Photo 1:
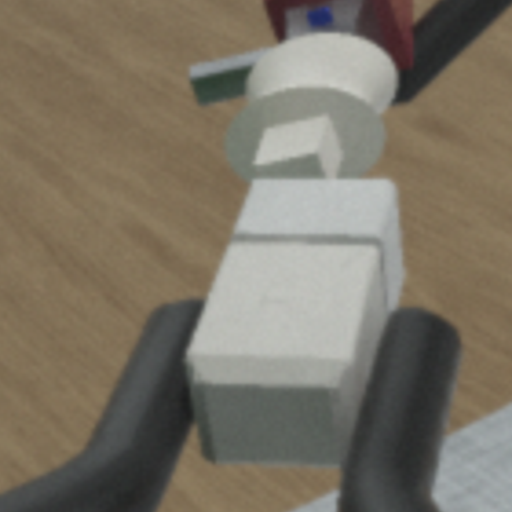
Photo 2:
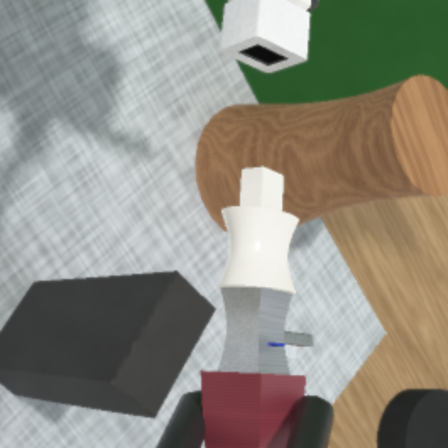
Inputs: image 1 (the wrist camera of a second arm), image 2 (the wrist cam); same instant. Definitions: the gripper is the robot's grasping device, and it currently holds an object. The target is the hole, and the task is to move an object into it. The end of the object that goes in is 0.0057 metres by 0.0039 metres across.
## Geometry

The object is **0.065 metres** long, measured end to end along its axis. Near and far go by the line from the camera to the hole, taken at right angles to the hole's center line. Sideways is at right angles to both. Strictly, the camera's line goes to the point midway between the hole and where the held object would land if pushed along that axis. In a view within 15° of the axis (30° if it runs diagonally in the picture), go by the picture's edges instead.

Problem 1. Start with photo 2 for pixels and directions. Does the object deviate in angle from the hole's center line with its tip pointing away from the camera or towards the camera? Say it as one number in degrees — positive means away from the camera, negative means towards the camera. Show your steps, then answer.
If it were straight, the object would be seen about 74° from end-on
It's seen about 76° from end-on
Its back end leans 76 - 74 = 2° away from the camera, so its tip points towards the camera
=> -2
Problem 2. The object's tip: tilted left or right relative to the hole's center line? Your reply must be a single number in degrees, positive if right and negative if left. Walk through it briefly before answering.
Tip at (262, 172)
30 mm back along its center line: (254, 371)
If it were straight, that would be at (253, 371)
The difference has a component of 1.5 px right
At about 6.88 px/mm, that's 1.5 / 6.88 = 0.2 mm
Its back end leans asin(0.2 / 30) = 0° that way
=> 0
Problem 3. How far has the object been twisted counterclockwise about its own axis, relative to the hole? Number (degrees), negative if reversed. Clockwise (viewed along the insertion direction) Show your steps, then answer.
Across its tip, its midline runs from (252, 173) to (273, 171)
Matched to the hole, that would run from (254, 173) to (271, 170)
So it's rolled about 13° clockwise
=> -13
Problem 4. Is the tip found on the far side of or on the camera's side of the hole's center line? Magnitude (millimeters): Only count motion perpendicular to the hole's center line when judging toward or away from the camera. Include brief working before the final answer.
Photo 2: tip at (262, 172), hole at (263, 55)
Photo 1: tip at (293, 178), hole at (328, 230)
Let g be the gap along the axis, d the offset away from photo 2's camera, and s the offset to the right in photo 2
s ≈ 1.3 mm
In photo 2 it looks 17.6 mm out along the axis: 0.91 g + 0.41 d = 17.6
In photo 1 it looks 3.3 mm out along the axis: 0.54 g - 0.78 d + 0.32 s = 3.3
Solving: g = 16.0 mm, d = 7.4 mm
=> far side, 7.4 mm
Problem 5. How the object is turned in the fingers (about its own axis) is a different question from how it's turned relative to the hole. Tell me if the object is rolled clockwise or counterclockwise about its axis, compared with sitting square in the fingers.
counterclockwise
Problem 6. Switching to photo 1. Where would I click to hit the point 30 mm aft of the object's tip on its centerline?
(336, 34)
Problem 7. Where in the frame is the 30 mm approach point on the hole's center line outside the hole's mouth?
(381, 55)
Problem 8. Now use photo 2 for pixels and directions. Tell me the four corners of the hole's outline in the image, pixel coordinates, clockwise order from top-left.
(239, 52), (258, 45), (286, 58), (267, 65)
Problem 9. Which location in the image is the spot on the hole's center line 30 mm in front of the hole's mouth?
(249, 252)
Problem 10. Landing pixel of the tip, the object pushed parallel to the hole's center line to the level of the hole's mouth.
(270, 75)
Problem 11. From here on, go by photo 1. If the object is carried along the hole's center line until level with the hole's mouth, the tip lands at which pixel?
(257, 281)
